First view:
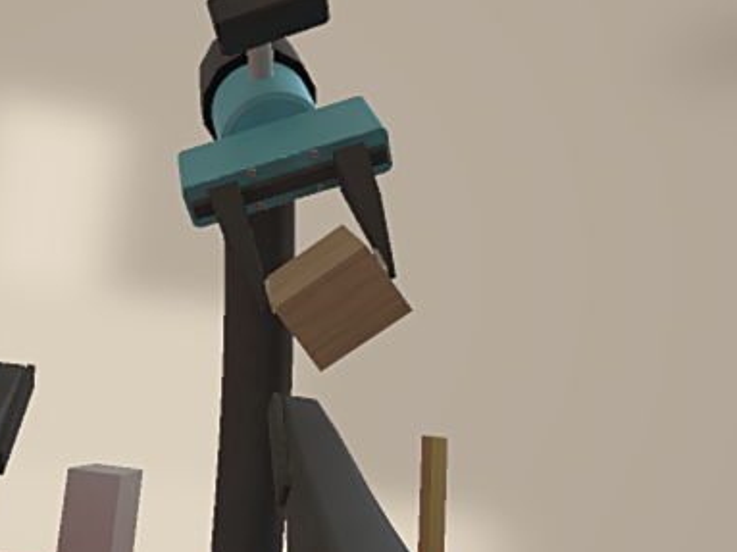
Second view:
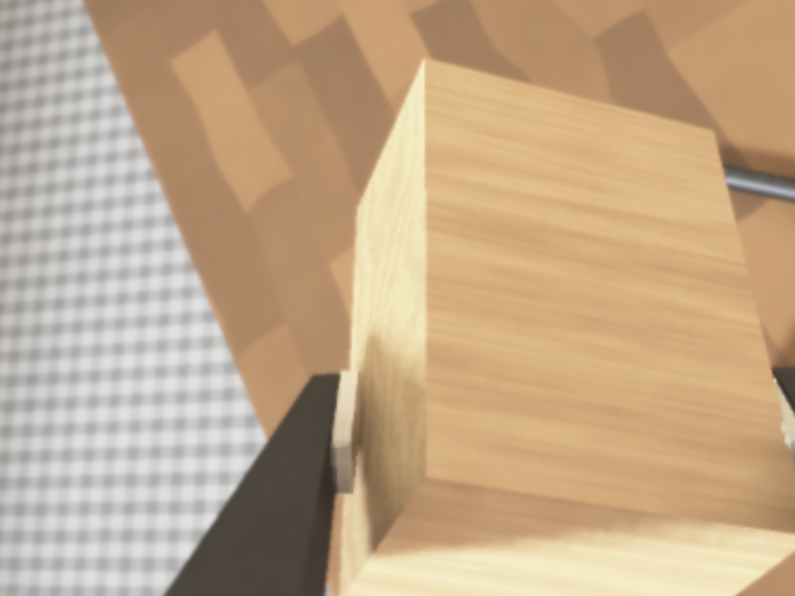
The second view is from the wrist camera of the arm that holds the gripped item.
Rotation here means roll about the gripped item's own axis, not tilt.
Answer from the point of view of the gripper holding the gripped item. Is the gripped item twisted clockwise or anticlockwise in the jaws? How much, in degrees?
20 degrees clockwise

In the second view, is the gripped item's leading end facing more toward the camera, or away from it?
away

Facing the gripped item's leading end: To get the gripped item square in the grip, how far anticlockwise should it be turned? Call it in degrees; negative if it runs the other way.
-20

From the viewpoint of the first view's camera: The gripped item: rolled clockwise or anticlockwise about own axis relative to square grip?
anticlockwise

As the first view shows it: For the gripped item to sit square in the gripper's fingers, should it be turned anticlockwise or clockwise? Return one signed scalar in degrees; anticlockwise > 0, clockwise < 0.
-20
